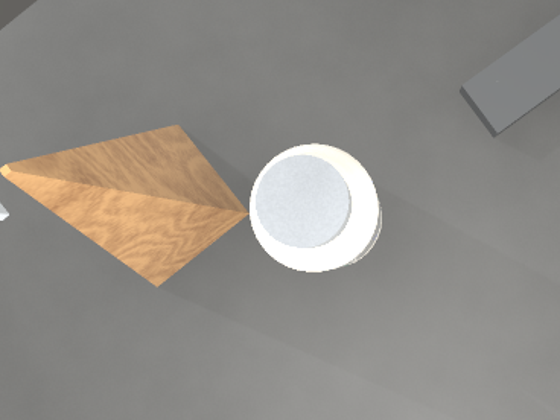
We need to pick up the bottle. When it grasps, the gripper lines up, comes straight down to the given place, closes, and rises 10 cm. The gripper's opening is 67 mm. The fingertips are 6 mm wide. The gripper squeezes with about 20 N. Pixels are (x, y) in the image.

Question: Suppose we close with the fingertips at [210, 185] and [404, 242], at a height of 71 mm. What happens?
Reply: It's held firmly, and lifts cleanly.
